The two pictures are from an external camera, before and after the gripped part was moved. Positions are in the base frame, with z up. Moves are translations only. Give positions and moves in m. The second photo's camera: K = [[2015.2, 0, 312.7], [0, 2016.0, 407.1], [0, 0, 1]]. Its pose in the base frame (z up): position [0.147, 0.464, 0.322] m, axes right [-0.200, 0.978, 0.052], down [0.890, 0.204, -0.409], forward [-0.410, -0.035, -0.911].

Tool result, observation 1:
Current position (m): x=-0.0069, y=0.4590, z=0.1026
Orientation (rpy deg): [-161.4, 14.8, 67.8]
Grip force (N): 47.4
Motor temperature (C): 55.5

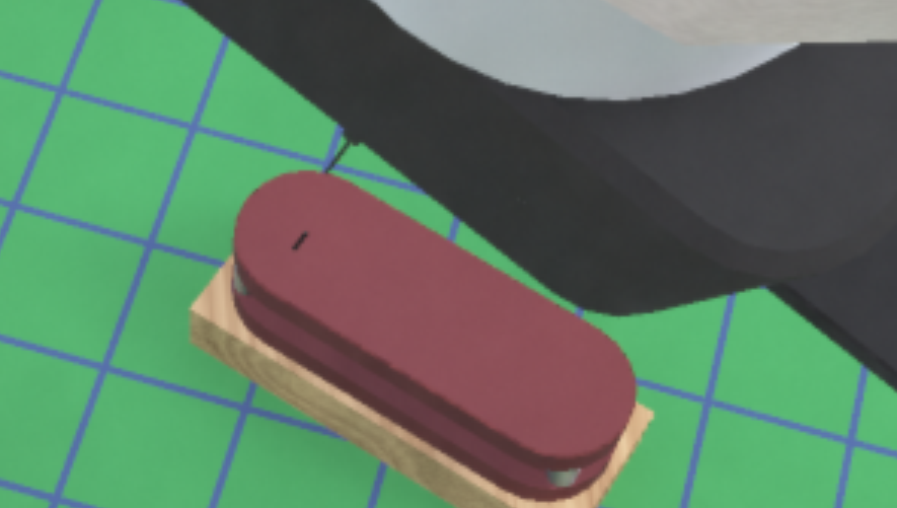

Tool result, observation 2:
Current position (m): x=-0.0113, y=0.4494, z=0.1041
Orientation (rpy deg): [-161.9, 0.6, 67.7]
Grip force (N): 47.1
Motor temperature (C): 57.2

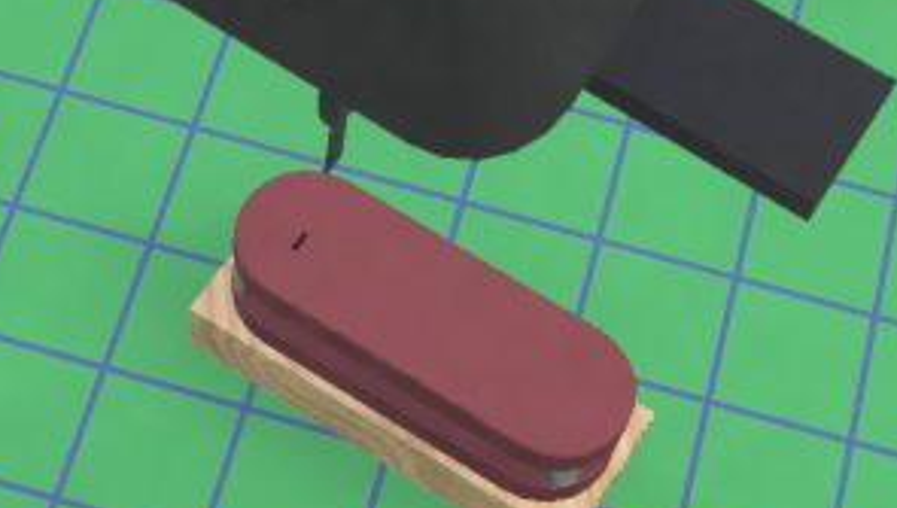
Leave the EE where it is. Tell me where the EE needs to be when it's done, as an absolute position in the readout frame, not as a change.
x=-0.0113, y=0.4494, z=0.1041
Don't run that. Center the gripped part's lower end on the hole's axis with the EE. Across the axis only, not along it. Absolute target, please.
x=-0.0126, y=0.4454, z=0.1041
